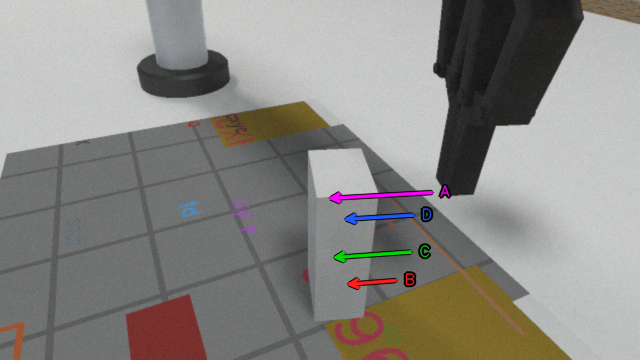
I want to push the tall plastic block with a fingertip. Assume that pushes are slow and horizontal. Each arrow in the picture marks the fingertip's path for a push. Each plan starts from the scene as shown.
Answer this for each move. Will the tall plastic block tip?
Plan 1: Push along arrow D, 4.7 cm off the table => Yes
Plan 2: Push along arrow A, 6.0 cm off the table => Yes
